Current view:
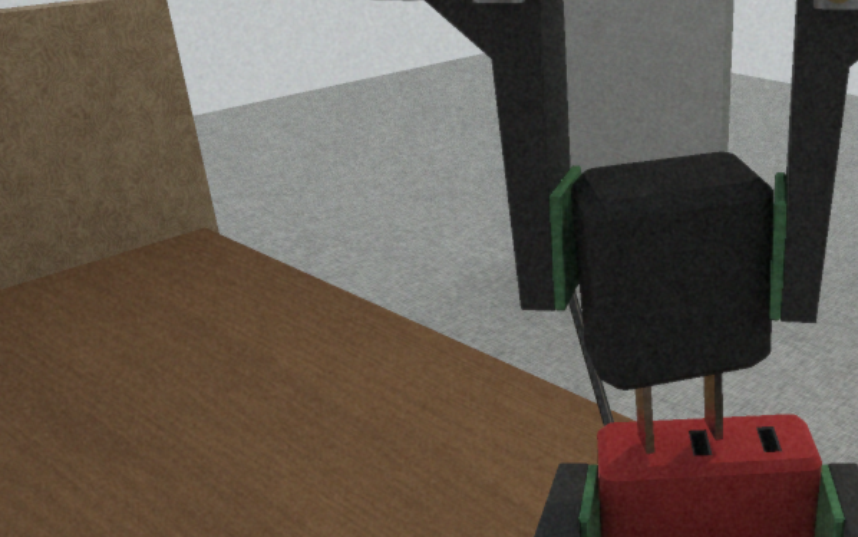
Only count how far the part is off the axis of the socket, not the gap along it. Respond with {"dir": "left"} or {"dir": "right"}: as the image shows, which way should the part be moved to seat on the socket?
{"dir": "right"}
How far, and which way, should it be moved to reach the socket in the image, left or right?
9.8 mm right
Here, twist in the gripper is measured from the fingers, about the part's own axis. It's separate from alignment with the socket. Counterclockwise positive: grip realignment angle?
-22°
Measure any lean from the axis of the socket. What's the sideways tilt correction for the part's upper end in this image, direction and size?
Right, 3°
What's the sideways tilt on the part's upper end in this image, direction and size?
Left, 3°
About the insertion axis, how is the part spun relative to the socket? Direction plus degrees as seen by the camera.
CCW 10°
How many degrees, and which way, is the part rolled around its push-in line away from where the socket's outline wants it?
10° counterclockwise.
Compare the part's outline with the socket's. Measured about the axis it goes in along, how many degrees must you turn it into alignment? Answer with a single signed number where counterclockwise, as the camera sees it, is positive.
-10 degrees
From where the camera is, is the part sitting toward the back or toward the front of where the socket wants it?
front
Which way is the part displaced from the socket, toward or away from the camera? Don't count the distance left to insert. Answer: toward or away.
toward
